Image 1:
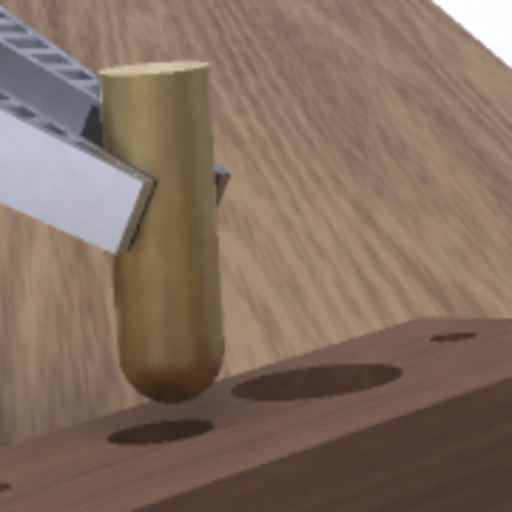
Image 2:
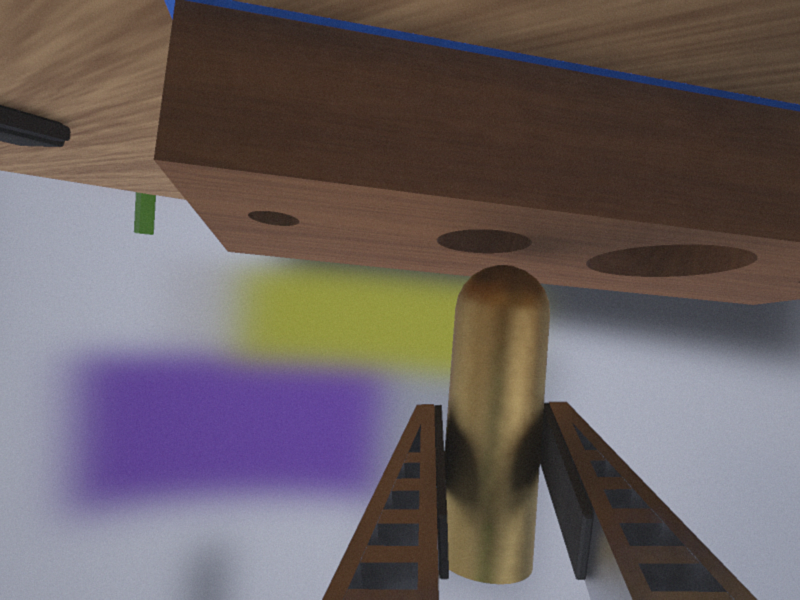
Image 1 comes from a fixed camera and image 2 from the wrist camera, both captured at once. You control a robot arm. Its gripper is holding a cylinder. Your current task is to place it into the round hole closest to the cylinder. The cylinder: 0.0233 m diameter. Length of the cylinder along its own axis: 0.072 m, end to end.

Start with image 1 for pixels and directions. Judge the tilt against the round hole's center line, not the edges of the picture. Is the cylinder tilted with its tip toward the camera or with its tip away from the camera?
It's tilted 3° with its tip away from the camera.

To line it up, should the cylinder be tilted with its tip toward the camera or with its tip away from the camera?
Tilt it 3° with its tip toward the camera.

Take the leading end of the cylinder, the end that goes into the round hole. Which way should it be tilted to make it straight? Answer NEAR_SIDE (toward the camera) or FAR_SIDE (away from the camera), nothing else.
NEAR_SIDE

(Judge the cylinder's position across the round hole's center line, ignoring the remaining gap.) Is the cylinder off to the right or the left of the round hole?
It's off to the right.

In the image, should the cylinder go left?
Yes

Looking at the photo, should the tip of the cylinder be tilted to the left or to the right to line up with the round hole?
To the right.

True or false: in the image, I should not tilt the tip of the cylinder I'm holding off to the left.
True

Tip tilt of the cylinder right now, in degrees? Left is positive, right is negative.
+4°

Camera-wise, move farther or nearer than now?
Nearer

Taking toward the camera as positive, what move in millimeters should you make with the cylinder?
4.4 mm
